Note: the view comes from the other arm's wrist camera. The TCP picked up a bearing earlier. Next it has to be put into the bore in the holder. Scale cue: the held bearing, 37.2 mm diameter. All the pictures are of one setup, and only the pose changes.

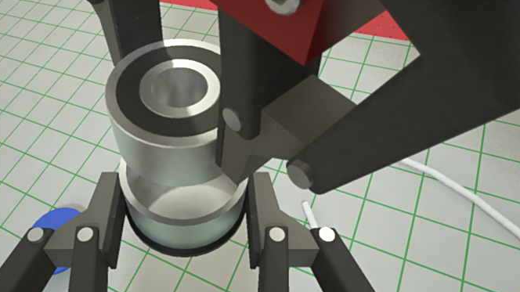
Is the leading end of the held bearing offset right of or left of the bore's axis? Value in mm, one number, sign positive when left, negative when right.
0

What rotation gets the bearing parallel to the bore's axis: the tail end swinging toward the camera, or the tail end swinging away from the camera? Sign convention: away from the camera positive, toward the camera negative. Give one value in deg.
0

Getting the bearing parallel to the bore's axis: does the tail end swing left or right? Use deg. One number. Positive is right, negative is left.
0
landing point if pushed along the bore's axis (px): [184, 165]
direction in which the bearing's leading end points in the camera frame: [-0.02, 0.61, 0.80]

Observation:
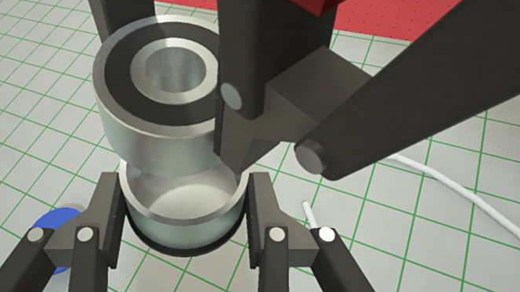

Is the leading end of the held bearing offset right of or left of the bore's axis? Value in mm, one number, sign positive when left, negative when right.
2

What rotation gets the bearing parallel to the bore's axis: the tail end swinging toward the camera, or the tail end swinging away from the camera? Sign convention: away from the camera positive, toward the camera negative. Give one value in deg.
4

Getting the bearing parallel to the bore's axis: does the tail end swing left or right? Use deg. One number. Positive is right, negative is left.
-3
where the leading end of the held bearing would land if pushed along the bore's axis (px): [178, 169]
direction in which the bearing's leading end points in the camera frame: [-0.09, 0.55, 0.83]

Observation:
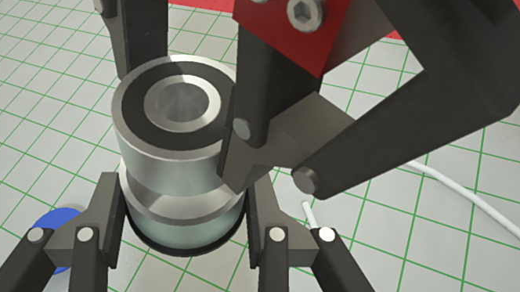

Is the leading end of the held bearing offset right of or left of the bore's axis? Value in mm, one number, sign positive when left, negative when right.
0

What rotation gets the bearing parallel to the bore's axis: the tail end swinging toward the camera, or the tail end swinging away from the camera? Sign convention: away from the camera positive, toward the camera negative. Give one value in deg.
0

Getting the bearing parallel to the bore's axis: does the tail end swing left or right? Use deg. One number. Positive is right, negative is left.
0
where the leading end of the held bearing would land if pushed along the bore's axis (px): [185, 165]
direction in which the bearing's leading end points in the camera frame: [-0.02, 0.61, 0.79]
